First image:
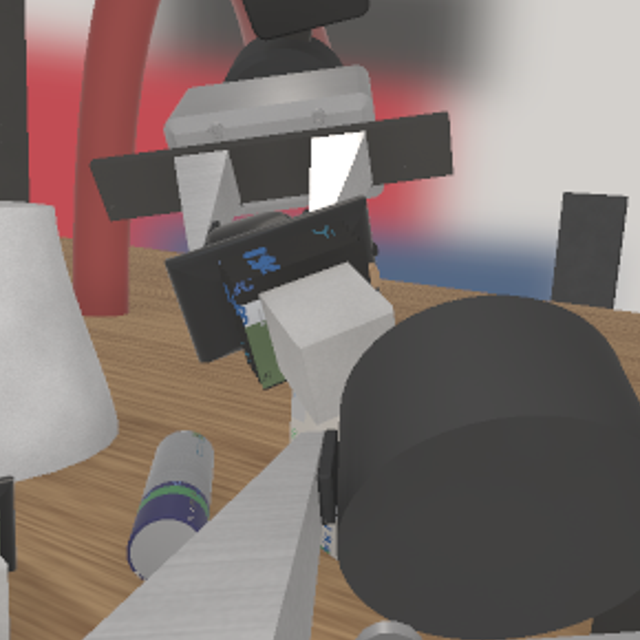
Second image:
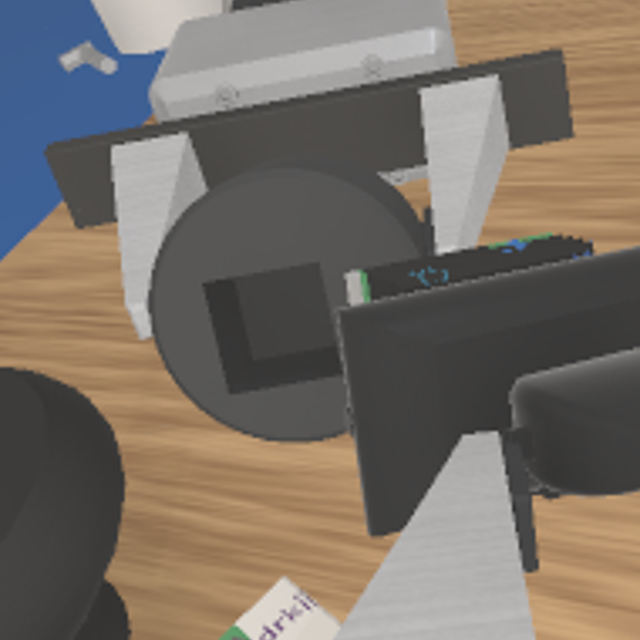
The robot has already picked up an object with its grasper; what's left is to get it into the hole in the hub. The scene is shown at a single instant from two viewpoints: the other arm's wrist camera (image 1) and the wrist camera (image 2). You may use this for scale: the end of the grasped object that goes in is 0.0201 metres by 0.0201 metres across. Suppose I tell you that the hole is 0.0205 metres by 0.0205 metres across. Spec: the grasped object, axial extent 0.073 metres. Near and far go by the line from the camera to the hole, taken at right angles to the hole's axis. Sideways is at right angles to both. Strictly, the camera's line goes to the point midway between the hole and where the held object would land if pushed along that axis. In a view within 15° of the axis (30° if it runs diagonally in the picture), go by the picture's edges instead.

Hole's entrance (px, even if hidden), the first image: (498, 418)
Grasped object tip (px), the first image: (355, 369)
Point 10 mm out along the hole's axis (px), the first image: (489, 382)
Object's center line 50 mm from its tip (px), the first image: (269, 263)
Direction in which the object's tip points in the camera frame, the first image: [0.47, 0.48, -0.74]
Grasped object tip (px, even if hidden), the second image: (411, 322)
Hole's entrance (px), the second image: (273, 329)
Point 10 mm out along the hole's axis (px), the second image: (262, 344)
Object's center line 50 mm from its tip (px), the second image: (574, 394)
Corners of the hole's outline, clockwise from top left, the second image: (202, 282), (319, 261), (343, 374), (229, 395)
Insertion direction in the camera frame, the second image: [-0.01, -0.20, 0.98]
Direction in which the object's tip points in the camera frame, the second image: [-0.43, -0.12, 0.89]
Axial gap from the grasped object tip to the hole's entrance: 15.8 mm
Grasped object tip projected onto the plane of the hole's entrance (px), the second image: (416, 300)
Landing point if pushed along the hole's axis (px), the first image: (355, 425)
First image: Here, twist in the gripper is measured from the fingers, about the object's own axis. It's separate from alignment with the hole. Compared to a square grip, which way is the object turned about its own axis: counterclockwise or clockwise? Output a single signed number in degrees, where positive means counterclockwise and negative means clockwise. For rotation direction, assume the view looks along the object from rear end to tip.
0
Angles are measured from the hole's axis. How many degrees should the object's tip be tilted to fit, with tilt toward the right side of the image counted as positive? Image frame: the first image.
-25°
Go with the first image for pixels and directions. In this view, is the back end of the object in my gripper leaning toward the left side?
Yes
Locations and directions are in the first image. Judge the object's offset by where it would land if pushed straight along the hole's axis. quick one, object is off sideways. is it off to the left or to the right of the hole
to the left
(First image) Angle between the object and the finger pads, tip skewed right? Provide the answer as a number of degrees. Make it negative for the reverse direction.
24
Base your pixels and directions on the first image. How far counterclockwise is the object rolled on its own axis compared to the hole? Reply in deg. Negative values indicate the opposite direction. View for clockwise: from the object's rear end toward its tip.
-4
